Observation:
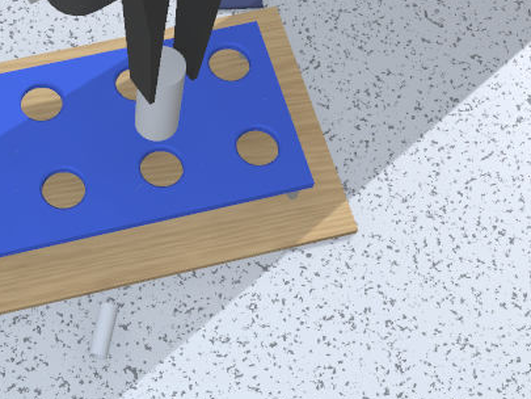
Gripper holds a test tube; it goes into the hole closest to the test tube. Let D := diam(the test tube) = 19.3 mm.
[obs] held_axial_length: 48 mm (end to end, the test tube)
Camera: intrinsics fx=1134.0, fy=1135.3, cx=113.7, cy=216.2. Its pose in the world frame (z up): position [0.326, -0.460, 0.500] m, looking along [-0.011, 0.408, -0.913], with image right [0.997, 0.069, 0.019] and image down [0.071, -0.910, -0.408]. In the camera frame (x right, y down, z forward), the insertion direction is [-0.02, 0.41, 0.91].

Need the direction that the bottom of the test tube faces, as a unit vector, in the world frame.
[0.00, 0.00, -1.00]
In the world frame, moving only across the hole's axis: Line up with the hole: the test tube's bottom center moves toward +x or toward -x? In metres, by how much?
0.005 m +x
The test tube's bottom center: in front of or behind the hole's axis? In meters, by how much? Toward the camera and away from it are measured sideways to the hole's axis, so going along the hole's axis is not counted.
0.005 m behind
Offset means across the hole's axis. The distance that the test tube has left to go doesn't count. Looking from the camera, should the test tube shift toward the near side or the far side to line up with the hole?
Near side
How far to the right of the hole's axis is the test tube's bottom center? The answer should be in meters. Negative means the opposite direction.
-0.005
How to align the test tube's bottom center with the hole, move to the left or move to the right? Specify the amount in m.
0.005 m right
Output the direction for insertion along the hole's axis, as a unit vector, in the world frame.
[0.00, 0.00, -1.00]
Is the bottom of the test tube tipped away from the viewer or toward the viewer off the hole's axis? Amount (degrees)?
0 deg
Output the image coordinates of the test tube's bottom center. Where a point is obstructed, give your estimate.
(156, 123)
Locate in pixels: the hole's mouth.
(161, 165)
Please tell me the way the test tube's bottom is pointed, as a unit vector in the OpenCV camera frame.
[-0.02, 0.41, 0.91]
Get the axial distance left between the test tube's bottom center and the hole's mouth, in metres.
0.031
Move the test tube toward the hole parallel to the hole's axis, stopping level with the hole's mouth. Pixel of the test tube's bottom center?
(152, 154)
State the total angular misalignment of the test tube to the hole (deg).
0
